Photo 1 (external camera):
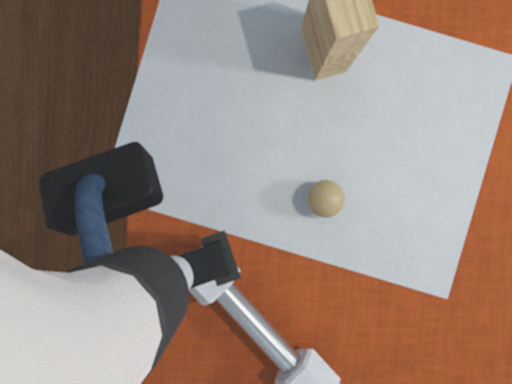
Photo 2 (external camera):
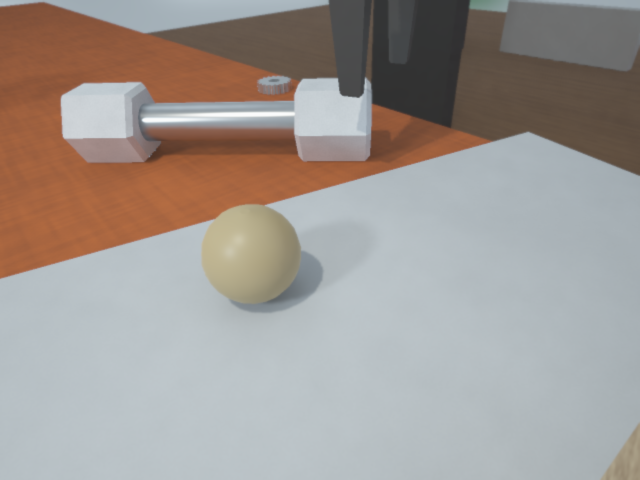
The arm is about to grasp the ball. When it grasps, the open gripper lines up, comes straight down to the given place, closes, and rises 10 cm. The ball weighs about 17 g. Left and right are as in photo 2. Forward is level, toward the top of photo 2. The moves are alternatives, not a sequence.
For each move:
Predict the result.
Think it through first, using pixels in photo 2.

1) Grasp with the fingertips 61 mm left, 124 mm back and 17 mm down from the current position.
Open fingertips: (188, 274) and (297, 180)
Their height above the table: 31 mm
Way in: clear.
The fingers overlap it by 7 mm from their tips.
They meet a corner or a slope.
That's too steep for friction to hold.
Answer: It slips out of the fingers as they lift.

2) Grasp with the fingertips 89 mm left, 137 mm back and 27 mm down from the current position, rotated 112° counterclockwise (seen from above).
Open fingertips: (83, 261) and (265, 267)
Their height above the table: 22 mm
Way in: a finger hits the ball at (264, 232).
Answer: A finger hits the ball on the way in.

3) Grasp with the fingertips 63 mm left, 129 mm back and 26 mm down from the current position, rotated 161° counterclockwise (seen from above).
Open fingertips: (162, 291) and (314, 211)
Their height above the table: 23 mm
Way in: clear.
The fingers overlap it by 15 mm from their tips.
Width at the pads: 36 mm
Once gripped, the pads press on it about 10° from head-on.
Weight: about 17 g
Center of mass: (251, 253), 0 mm horizontally from the middle of where it's gripped
The pads can hold that.
Answer: It's held firmly, and lifts cleanly.

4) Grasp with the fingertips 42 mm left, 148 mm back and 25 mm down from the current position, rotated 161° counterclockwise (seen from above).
Open fingertips: (210, 330) and (367, 233)
Their height above the table: 24 mm
Way in: clear.
Between the pads: nothing. They close 4 mm to the side of it.
Answer: The fingers miss it, and close on air.

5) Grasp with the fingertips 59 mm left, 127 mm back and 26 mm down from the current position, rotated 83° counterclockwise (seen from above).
Open fingertips: (194, 219) and (333, 276)
Their height above the table: 23 mm
Way in: clear.
The fingers overlap it by 16 mm from their tips.
Width at the pads: 36 mm
Once gripped, the pads press on it about 10° from head-on.
Weight: about 17 g
Center of mass: (251, 253), 2 mm horizontally from the middle of where it's gripped
The pads can hold that.
Answer: It's held firmly, and lifts cleanly.
